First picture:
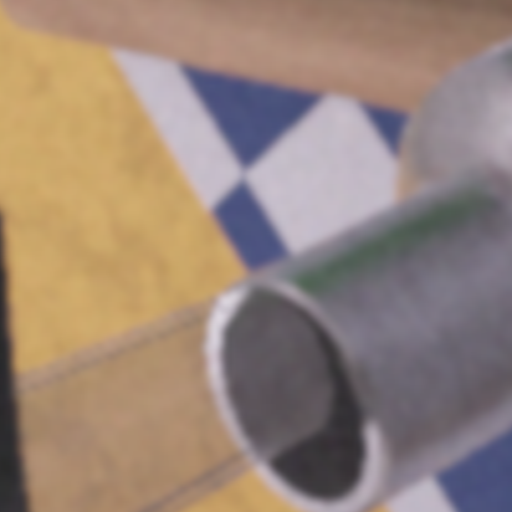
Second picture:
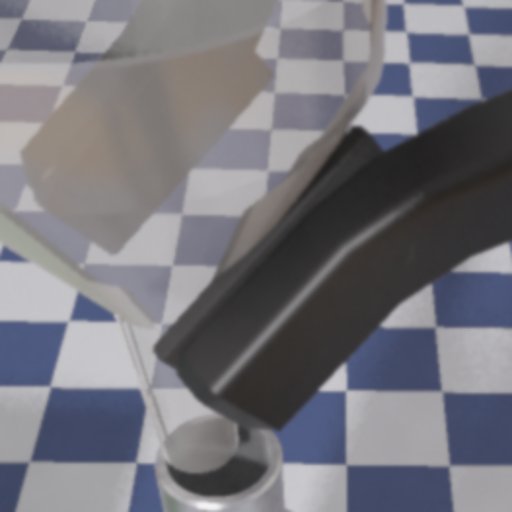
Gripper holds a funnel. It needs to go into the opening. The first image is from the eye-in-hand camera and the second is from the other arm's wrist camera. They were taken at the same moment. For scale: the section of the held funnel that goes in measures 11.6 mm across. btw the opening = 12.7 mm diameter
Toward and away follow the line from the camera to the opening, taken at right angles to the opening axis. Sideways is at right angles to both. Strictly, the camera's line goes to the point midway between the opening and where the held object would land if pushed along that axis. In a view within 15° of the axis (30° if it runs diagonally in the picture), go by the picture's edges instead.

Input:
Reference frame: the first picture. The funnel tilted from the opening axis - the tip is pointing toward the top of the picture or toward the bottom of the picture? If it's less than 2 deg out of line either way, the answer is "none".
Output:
none
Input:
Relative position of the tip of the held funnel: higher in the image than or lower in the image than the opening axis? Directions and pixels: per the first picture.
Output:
Higher
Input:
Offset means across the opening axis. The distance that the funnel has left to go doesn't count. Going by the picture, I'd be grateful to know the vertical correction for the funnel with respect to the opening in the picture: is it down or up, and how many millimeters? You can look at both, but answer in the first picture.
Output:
Down, 2.6 mm
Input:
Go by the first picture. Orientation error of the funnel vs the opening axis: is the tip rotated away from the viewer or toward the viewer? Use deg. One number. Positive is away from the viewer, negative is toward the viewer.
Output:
-3.0
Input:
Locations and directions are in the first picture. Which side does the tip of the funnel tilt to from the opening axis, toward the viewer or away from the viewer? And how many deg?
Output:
3.0 deg toward
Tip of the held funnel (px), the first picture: [278, 356]
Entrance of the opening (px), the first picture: [290, 401]
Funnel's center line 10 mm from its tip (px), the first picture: [153, 419]
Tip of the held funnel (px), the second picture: [200, 442]
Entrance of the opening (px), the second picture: [218, 456]
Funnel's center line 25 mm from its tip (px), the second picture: [167, 286]
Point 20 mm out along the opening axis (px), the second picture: [202, 331]
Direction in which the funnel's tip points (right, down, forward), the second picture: [-0.03, 0.61, 0.80]
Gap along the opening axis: 0.4 mm
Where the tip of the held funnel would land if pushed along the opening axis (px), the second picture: [200, 444]
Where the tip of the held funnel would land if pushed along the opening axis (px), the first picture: [283, 354]
